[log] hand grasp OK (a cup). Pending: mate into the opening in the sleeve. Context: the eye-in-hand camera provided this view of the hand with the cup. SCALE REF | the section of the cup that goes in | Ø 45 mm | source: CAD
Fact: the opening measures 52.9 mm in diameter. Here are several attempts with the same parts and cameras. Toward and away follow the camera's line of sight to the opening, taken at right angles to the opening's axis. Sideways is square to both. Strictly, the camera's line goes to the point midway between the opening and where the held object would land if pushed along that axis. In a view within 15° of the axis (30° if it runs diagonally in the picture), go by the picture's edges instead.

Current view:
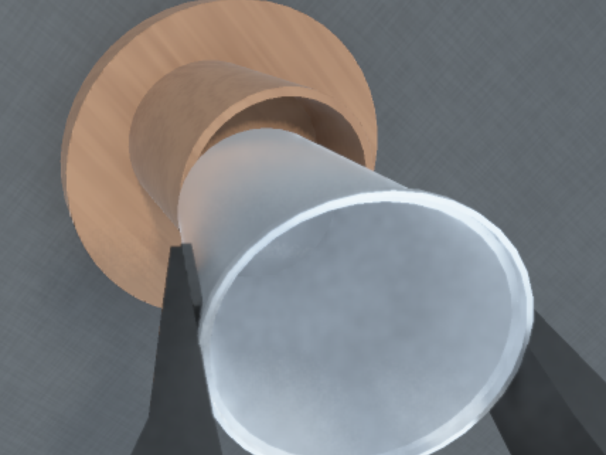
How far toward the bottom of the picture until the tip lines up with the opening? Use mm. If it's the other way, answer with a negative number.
-4
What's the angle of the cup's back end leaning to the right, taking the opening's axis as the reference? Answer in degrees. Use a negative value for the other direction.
-8
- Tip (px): (257, 207)

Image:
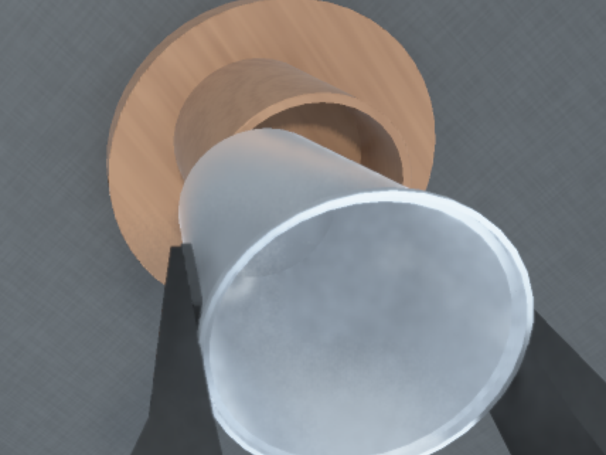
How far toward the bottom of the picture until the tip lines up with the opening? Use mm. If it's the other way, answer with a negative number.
-2
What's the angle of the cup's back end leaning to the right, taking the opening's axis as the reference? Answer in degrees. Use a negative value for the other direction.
0
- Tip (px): (258, 207)

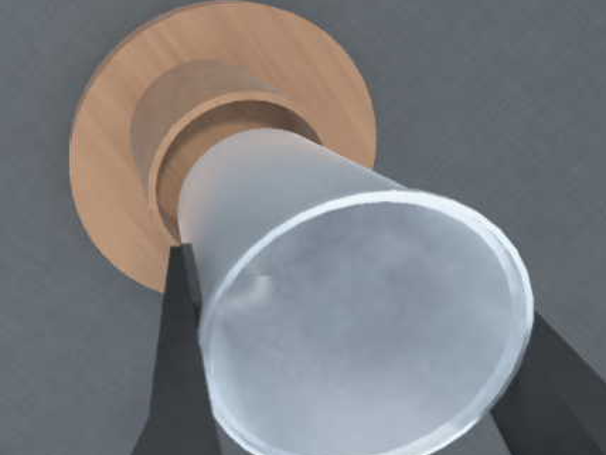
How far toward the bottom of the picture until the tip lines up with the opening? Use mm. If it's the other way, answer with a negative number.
0
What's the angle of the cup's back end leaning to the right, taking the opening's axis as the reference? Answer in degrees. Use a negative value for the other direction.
0
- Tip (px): (257, 207)

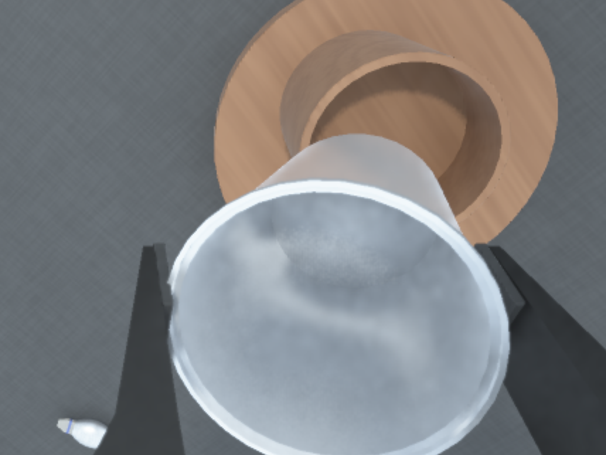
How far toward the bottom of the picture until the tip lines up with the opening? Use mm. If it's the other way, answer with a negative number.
-12
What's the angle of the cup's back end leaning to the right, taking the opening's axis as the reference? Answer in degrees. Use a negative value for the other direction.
-14
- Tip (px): (351, 214)

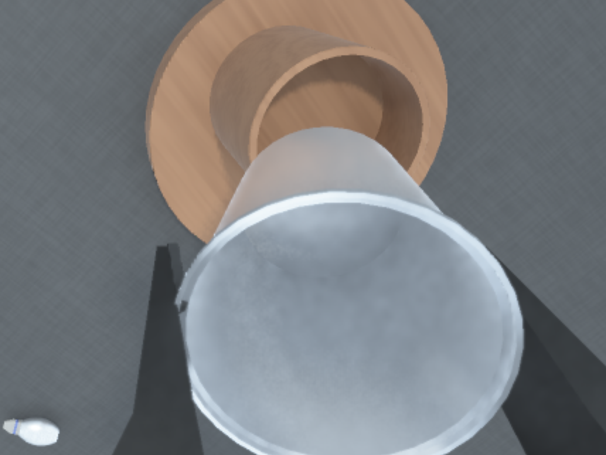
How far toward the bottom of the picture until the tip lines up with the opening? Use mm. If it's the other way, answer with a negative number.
-10
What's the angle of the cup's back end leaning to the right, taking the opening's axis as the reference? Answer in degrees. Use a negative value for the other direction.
-17
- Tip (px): (319, 206)

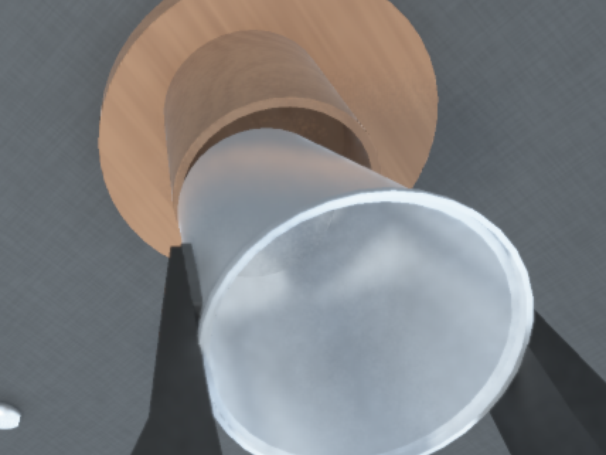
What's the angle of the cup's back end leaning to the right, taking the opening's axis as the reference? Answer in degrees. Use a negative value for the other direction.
8
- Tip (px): (257, 207)

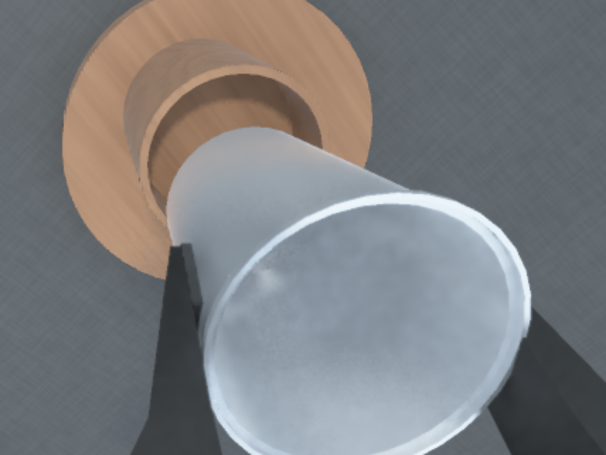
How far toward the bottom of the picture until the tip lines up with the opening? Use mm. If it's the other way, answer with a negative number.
-7
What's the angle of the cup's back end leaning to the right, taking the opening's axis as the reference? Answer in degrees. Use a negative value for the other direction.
3
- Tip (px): (245, 205)

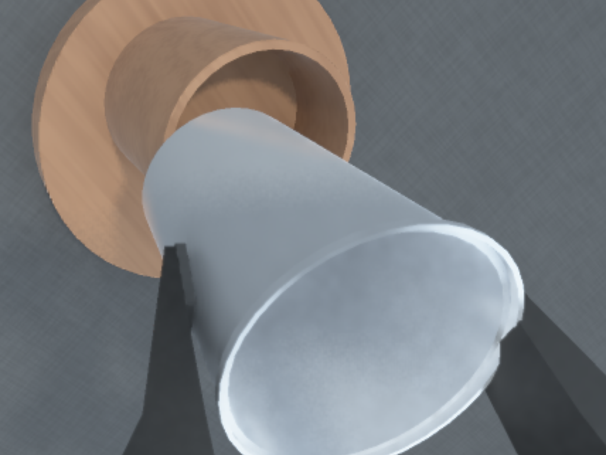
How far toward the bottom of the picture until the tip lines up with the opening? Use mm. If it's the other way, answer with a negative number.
-9
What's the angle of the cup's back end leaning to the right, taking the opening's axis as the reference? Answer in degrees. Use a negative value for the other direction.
0
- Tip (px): (220, 185)
